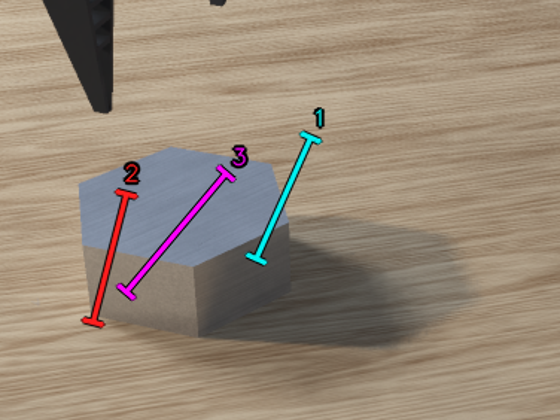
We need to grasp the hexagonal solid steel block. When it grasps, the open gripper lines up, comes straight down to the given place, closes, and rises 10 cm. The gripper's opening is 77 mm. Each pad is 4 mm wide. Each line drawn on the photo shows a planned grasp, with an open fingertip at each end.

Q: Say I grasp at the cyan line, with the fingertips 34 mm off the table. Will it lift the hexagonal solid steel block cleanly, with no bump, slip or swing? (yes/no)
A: no
